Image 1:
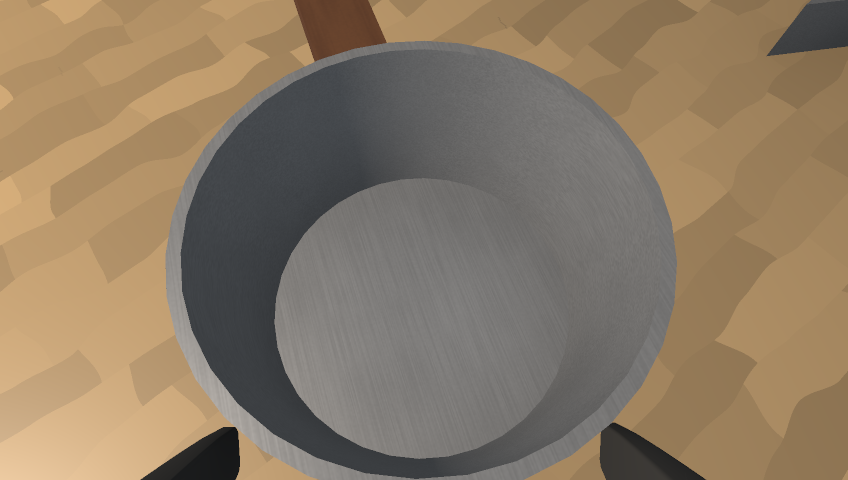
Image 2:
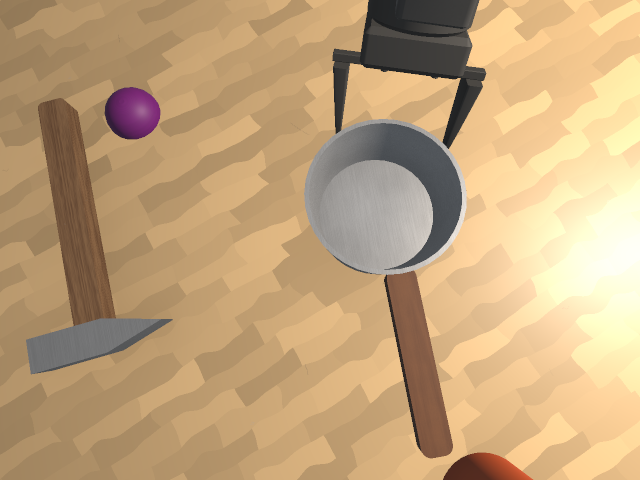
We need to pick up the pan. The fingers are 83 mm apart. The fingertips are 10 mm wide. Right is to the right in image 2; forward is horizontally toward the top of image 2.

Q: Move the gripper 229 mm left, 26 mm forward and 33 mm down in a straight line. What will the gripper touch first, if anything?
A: The pan
